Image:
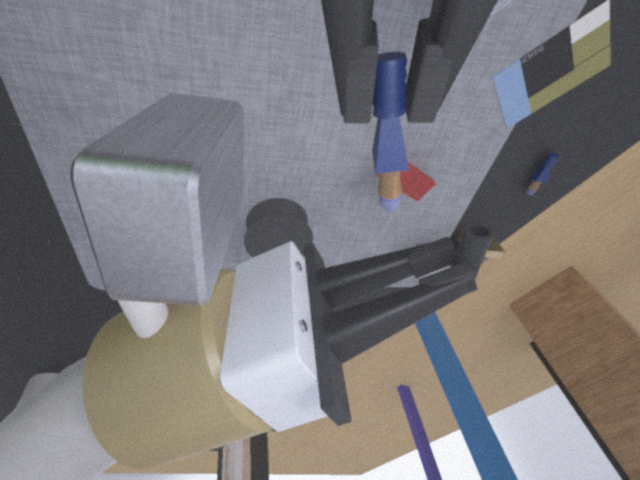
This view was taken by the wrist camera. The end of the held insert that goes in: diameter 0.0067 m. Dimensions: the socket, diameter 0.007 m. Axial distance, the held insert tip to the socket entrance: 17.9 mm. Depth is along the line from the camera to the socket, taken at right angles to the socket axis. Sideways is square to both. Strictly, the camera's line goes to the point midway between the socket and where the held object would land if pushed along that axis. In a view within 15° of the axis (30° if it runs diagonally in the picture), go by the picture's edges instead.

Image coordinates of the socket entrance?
(478, 230)
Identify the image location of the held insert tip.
(389, 207)
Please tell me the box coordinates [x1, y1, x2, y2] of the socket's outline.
[469, 225, 488, 236]
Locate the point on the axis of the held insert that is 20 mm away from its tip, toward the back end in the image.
(389, 151)
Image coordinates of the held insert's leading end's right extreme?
(396, 208)
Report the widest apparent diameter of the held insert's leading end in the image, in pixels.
14
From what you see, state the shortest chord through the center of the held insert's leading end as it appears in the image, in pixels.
8
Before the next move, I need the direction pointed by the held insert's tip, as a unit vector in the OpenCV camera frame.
[0.15, 0.75, 0.64]
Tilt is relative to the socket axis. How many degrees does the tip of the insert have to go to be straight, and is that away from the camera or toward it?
3.4°, toward the camera
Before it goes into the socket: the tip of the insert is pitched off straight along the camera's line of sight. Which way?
Away from the lens
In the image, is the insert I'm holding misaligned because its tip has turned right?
Yes
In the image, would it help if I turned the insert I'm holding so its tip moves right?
No
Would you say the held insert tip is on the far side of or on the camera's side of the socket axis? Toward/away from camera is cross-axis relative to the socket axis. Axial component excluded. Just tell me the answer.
camera's side
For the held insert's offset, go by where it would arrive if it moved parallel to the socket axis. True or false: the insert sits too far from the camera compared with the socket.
False
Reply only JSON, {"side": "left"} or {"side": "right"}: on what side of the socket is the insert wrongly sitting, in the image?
{"side": "left"}
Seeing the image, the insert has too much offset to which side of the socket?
The left
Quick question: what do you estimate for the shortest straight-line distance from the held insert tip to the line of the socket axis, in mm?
38.2
